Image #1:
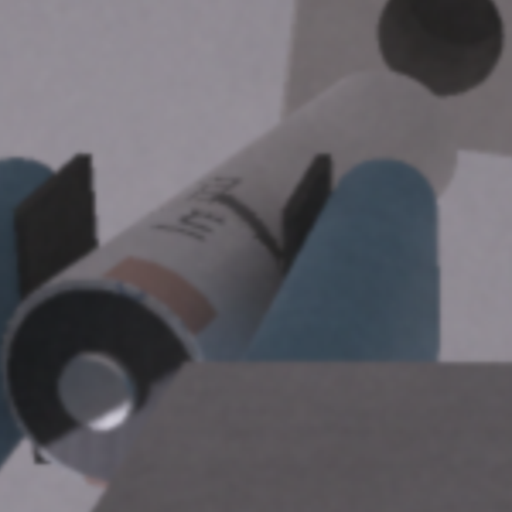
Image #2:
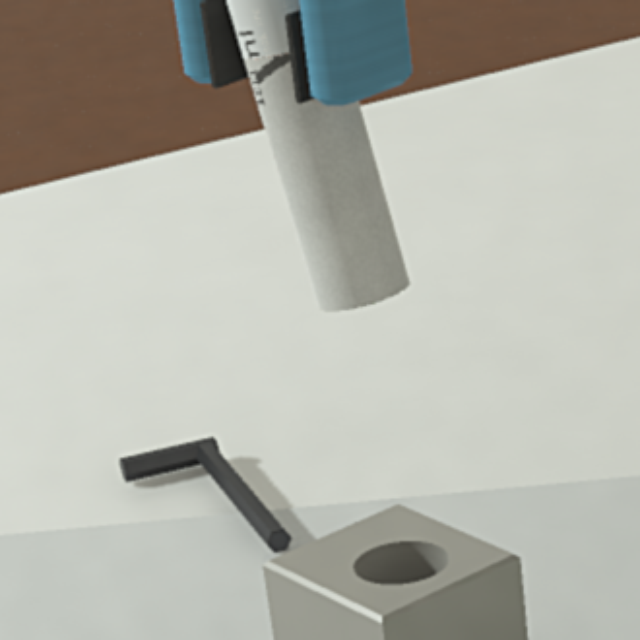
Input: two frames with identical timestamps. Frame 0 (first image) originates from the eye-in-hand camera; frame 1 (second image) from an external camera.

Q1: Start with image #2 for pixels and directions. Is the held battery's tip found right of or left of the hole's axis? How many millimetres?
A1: left, 0.9 mm
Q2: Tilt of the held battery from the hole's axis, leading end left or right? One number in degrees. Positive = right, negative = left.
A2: 9
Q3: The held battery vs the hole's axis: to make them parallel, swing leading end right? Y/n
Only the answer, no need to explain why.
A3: no
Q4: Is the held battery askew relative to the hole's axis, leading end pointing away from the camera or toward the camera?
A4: toward
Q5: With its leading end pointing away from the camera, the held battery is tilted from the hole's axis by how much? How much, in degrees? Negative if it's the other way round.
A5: -8
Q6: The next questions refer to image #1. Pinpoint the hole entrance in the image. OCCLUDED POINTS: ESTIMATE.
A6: (440, 35)
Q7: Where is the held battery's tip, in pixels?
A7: (384, 144)
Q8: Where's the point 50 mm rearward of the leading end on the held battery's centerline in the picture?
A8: (190, 311)
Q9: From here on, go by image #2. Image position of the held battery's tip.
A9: (364, 296)
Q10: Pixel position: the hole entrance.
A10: (401, 562)
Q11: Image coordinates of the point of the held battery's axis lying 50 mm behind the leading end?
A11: (290, 40)
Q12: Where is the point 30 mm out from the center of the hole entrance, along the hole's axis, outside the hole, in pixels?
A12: (385, 428)
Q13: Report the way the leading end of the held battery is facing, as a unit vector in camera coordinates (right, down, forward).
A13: [0.22, 0.91, 0.36]
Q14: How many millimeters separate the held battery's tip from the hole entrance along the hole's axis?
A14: 57.8 mm
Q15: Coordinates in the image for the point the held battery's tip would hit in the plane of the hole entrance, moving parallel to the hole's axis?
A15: (396, 562)
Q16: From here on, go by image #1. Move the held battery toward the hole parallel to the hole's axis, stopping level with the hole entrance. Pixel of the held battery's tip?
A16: (435, 38)
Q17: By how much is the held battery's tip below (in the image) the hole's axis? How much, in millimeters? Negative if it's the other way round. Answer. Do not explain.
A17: 0.5
